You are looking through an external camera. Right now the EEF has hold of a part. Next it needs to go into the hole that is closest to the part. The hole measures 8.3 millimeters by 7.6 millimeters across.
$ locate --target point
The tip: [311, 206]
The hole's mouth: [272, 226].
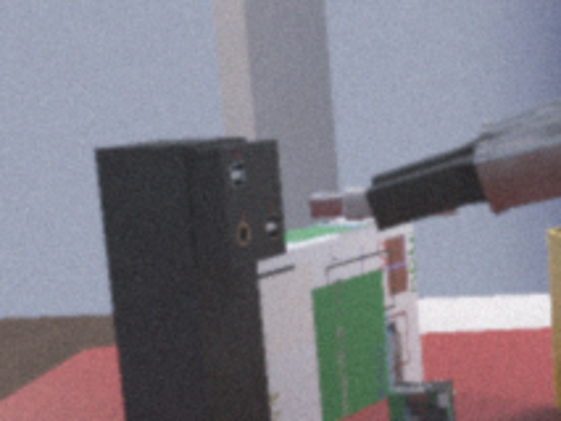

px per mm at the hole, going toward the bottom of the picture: 2.8
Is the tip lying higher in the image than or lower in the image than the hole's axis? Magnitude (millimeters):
higher, 7.0 mm
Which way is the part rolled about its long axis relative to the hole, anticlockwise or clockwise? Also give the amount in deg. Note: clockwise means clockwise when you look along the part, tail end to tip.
Can't tell exactly from this view: probably between 23° clockwise and 32° anticlockwise. A closer look or another angle would help.
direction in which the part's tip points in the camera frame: [-1.00, 0.04, 0.05]
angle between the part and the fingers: 15°
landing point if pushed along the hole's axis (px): [270, 207]
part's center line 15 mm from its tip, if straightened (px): [349, 205]
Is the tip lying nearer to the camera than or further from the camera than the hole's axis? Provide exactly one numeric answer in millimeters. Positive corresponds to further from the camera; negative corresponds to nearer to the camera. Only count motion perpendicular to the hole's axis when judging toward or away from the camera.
-0.9
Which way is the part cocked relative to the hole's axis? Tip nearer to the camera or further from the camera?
nearer
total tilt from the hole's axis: 18°
